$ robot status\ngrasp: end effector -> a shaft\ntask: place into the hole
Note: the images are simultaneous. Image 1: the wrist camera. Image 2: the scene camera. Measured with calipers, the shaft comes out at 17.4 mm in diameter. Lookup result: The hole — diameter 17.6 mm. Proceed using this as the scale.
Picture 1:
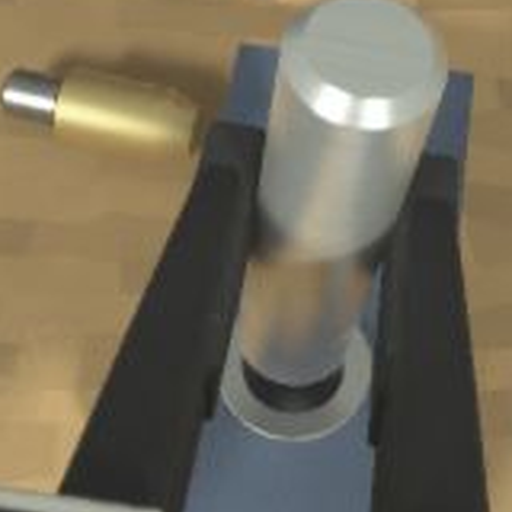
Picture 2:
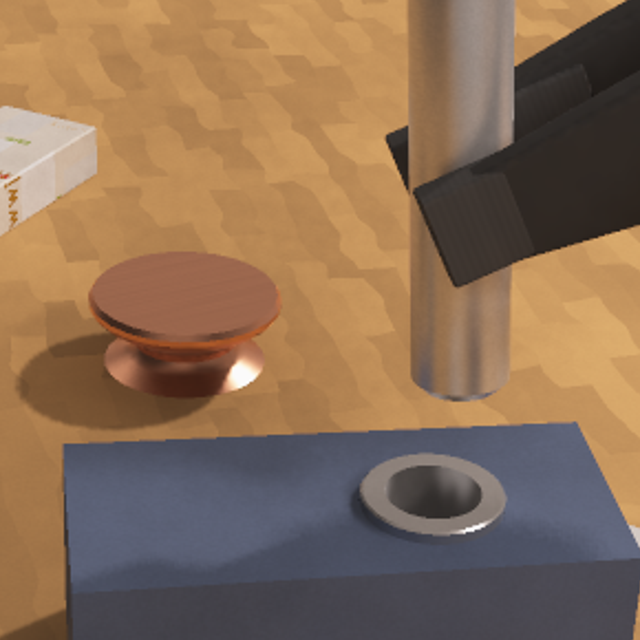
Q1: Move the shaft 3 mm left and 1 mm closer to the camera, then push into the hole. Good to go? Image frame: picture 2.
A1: Not yet. Swing the shaft's upper end 5 deg right and 4 deg closer to the camera, pivoting on its leading end. Then make that move, and guide it straight in.
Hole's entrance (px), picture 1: (293, 363)
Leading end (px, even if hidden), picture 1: (292, 335)
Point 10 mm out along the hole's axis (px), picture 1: (293, 342)
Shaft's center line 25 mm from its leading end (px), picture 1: (312, 262)
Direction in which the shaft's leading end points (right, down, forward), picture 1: [-0.12, 0.52, 0.85]
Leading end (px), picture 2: (460, 385)
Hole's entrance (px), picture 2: (433, 491)
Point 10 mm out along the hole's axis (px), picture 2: (437, 444)
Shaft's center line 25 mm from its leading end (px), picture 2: (460, 251)
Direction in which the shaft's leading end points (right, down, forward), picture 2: [-0.01, 0.92, 0.40]
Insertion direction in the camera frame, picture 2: [-0.09, 0.88, 0.47]
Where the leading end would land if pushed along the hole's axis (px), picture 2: (451, 489)
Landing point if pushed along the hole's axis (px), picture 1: (292, 382)
